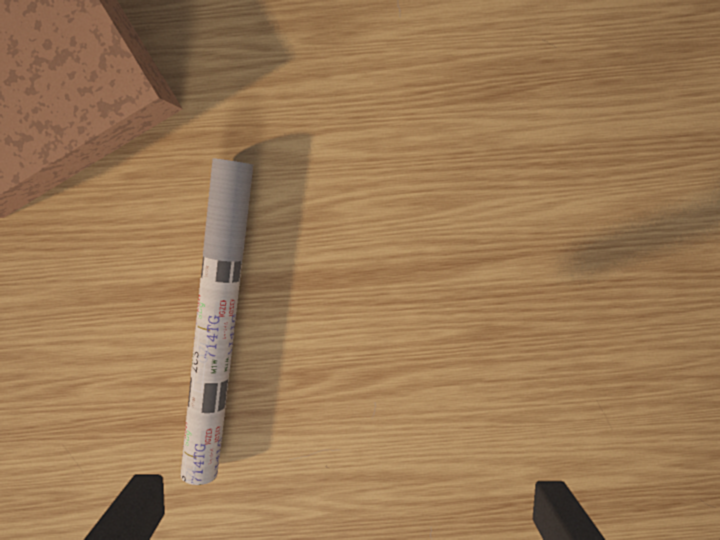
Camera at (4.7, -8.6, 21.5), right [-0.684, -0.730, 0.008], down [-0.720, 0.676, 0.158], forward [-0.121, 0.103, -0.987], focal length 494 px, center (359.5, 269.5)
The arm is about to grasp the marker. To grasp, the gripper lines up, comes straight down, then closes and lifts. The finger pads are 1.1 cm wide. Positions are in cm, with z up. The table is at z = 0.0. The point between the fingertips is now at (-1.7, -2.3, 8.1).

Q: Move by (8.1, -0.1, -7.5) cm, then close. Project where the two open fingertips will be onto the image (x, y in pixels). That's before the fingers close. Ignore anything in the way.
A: (94, 258) and (351, 263)

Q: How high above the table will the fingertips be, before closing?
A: 0.6 cm

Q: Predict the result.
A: It's held firmly, and lifts cleanly.

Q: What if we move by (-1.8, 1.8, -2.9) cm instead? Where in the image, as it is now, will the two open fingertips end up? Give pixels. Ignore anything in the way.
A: (198, 511) and (500, 515)

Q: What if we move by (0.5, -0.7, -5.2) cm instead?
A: (217, 395) and (492, 400)

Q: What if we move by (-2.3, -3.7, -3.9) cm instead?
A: (318, 408) and (611, 413)

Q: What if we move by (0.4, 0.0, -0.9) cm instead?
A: (166, 469) and (515, 475)

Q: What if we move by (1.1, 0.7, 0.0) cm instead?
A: (120, 484) and (490, 490)

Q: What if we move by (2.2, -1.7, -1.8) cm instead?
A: (171, 381) and (509, 388)
